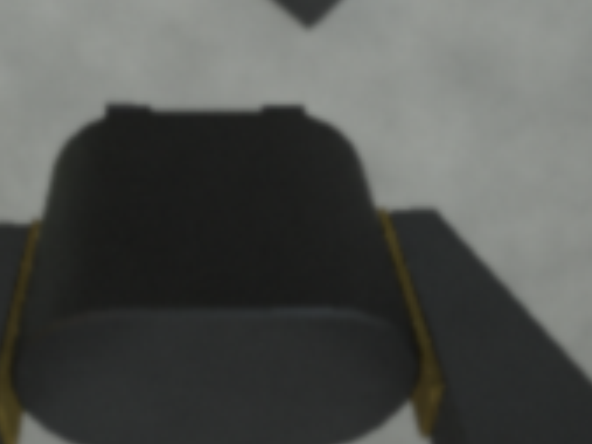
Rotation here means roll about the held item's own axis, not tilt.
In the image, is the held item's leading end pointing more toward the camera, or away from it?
Away
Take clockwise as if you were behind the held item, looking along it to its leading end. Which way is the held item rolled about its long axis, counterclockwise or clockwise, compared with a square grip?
Clockwise
